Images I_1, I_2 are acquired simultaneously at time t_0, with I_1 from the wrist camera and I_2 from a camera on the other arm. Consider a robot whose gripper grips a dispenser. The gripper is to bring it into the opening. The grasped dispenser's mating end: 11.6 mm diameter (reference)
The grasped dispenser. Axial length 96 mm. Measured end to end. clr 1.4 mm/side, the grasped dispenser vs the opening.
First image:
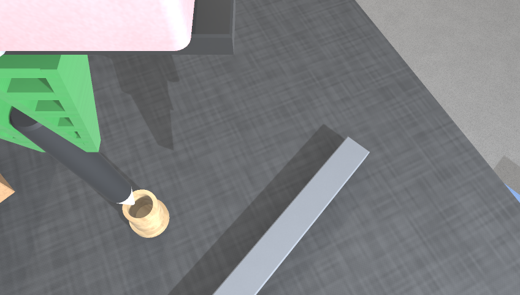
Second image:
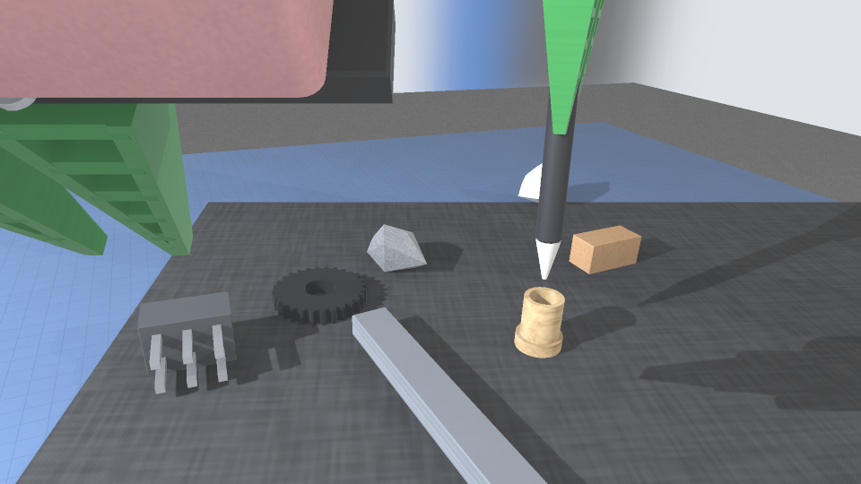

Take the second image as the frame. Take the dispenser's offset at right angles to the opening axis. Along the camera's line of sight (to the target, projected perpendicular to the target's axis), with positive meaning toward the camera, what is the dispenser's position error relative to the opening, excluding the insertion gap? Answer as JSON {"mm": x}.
{"mm": -1.6}
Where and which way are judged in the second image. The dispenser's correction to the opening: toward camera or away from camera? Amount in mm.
Toward camera, 1.6 mm.
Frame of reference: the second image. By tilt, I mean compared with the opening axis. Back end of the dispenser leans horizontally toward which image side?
Left
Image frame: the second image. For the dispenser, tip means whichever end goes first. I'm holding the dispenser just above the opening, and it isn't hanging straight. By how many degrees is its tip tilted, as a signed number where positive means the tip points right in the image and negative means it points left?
2°
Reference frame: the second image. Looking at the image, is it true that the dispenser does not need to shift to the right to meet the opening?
No
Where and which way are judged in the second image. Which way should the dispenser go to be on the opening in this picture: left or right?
right
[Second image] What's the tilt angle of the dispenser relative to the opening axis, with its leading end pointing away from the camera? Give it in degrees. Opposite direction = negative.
-3
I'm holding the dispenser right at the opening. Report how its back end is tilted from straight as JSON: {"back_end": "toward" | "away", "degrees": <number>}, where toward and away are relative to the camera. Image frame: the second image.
{"back_end": "away", "degrees": 3}
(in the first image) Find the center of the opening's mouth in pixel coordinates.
(139, 205)
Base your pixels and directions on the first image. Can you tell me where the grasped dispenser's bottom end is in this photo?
(132, 202)
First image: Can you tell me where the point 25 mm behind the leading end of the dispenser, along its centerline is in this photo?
(115, 188)
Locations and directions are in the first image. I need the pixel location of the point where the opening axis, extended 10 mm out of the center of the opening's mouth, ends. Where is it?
(135, 199)
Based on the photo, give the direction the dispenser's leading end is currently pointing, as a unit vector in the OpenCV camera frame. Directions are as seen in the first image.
[0.00, 0.42, 0.91]
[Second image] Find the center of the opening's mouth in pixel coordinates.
(544, 296)
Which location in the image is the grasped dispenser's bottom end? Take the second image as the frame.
(544, 278)
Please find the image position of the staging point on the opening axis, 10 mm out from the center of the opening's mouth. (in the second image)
(547, 278)
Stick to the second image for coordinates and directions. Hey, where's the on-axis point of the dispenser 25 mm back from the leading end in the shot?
(549, 228)
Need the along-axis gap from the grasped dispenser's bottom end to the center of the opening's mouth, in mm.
9.0
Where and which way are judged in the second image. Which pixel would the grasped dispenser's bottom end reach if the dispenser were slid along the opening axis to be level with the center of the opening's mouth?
(542, 294)
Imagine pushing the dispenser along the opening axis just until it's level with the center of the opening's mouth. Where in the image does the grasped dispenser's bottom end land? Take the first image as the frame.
(136, 208)
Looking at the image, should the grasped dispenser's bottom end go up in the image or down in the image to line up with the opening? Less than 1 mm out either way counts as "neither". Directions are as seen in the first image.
up
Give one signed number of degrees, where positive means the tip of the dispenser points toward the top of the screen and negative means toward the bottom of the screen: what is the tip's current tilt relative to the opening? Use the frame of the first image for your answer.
2
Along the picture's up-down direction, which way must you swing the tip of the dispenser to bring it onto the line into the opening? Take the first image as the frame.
Downward
